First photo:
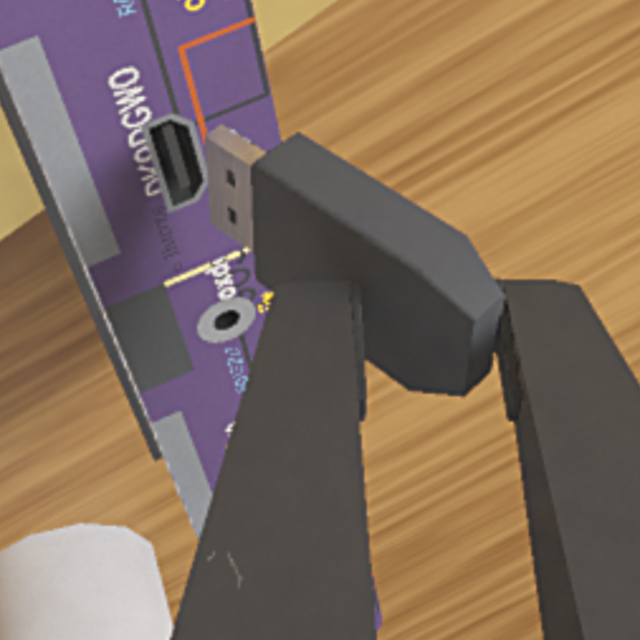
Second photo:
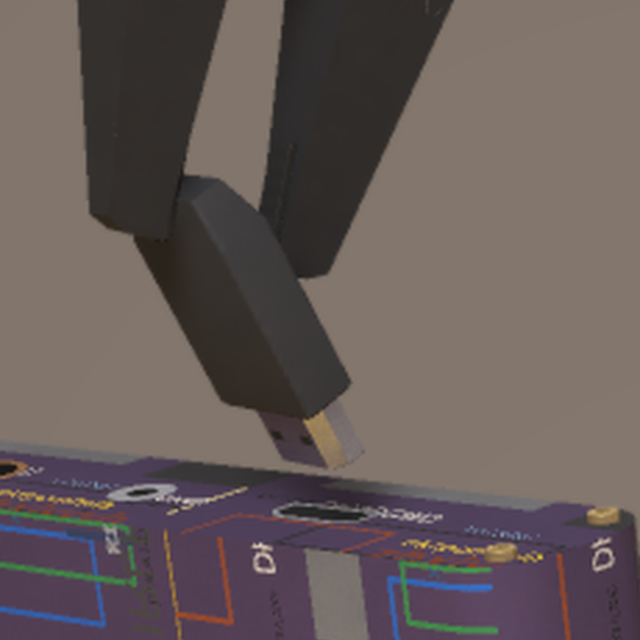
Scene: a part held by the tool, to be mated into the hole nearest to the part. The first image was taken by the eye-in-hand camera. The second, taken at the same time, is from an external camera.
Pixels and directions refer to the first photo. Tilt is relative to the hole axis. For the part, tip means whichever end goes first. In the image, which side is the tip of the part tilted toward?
Left
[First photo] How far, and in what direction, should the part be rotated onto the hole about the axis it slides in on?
9 degrees counterclockwise
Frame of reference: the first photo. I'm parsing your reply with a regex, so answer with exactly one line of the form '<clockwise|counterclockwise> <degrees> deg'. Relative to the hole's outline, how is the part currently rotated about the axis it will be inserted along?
clockwise 9 deg
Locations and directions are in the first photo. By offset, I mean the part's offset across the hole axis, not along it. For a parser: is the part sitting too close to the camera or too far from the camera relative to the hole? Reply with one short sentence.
It is too close to the camera.
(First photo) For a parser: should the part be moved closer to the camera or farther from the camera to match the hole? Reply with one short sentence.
It should be moved farther from the camera.
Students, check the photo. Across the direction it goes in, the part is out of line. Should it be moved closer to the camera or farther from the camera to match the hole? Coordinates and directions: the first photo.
Farther
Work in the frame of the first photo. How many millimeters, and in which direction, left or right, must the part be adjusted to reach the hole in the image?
4 mm, left
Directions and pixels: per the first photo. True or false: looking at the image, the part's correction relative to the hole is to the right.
False
